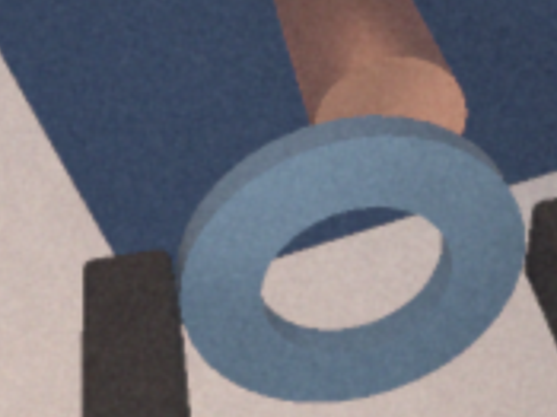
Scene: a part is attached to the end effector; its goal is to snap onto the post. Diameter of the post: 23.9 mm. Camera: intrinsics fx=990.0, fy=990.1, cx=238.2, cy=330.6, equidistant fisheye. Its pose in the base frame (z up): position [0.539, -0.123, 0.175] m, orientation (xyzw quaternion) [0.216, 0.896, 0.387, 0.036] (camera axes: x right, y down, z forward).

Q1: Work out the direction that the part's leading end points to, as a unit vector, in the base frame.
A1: [0.05, -0.02, -1.00]
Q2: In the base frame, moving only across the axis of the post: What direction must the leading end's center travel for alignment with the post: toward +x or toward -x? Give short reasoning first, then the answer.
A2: Move to the right ≈ 11.8 mm, along [-1.00, 0.08, 0.00]
Move away from the viewer ≈ 2.0 mm, along [0.08, 1.00, 0.00]
x: 11.8 × -1.0 + 2.0 × 0.08 = -11.6 mm
=> -x
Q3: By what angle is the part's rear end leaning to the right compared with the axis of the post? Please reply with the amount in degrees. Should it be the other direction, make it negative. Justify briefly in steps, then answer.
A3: Leading end at [349, 260]
10 mm back along its center line: [368, 313]
If it were straight, that would be at [364, 314]
The difference has a component of 4.0 px to the right
At about 8.06 px/mm, that's 4.0 / 8.06 = 0.5 mm
Its rear end leans asin(0.5 / 10) = 3° that way, so its leading end points to the left
=> 3
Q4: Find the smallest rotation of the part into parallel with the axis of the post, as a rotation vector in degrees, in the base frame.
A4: [1, 3, 0]
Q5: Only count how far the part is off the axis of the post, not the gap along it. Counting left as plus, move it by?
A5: -11.8 mm
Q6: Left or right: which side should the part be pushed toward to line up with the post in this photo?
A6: right
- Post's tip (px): [391, 124]
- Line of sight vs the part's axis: 44 degrees
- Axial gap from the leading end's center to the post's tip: 28.4 mm
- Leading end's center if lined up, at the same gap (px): [438, 243]
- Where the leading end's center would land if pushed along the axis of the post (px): [314, 138]
